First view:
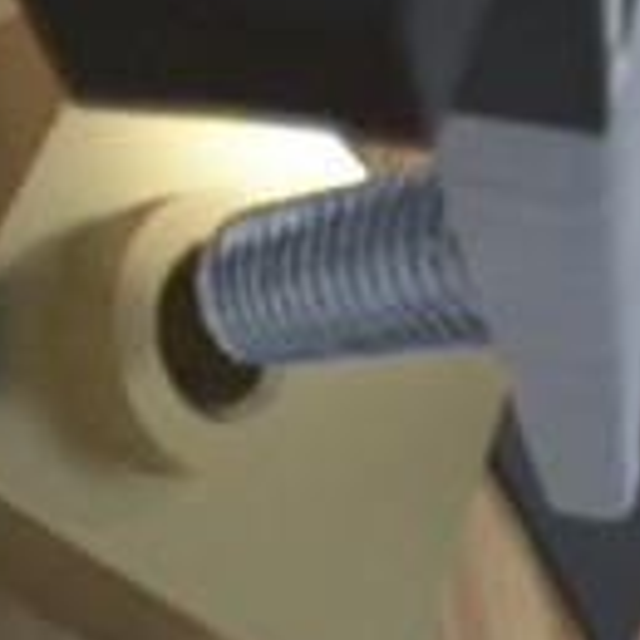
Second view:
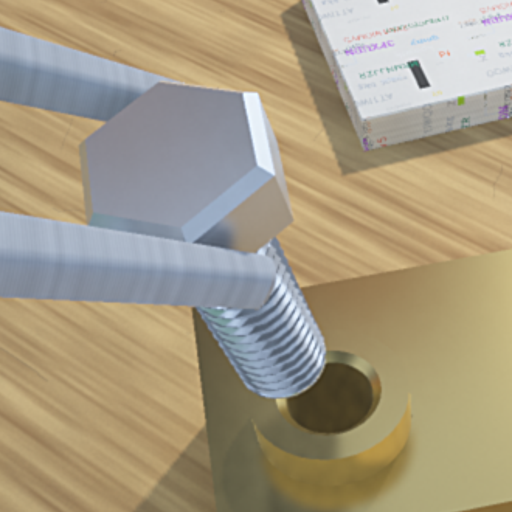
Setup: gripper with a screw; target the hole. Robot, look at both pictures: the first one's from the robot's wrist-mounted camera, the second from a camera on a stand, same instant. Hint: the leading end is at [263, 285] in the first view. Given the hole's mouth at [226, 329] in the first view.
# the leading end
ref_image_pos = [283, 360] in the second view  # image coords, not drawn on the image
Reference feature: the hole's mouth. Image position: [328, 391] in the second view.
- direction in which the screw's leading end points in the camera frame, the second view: [0.15, 0.42, 0.90]
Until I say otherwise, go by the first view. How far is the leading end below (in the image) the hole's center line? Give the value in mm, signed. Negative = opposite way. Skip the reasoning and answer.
-5
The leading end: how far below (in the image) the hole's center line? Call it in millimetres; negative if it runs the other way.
-5
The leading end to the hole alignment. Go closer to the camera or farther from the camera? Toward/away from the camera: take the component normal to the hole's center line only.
farther
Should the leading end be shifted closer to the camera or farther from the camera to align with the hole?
farther
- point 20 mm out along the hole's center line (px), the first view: [338, 314]
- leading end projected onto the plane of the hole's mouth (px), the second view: [293, 401]
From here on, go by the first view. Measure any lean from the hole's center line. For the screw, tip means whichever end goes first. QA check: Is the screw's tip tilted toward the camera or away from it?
The tip is tilted 11° away from the camera.
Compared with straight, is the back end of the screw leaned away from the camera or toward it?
Toward the camera
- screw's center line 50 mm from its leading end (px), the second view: [207, 221]
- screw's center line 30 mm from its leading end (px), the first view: [424, 258]
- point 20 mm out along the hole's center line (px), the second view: [319, 337]
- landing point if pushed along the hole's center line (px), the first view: [181, 299]
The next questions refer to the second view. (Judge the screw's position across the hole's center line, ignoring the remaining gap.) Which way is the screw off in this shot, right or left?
It's off to the left.
